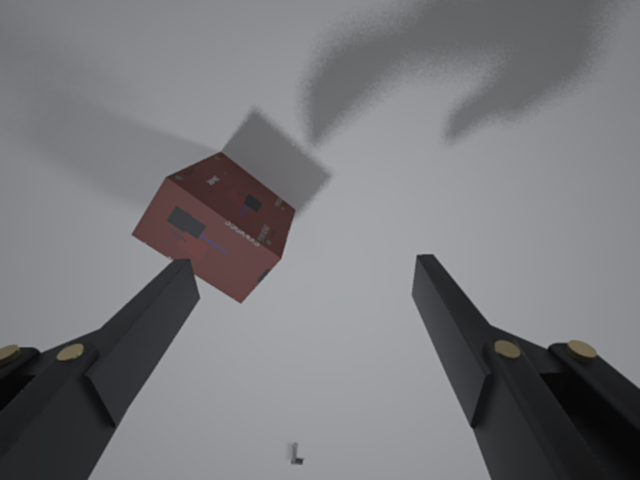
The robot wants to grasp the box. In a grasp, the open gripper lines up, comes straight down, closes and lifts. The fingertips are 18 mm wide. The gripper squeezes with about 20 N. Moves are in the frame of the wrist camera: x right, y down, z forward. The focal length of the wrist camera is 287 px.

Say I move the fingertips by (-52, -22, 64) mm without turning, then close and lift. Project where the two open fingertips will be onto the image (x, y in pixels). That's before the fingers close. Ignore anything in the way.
(155, 228) and (291, 225)

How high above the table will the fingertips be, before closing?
51 mm

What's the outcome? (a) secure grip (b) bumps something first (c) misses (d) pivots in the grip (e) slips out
a
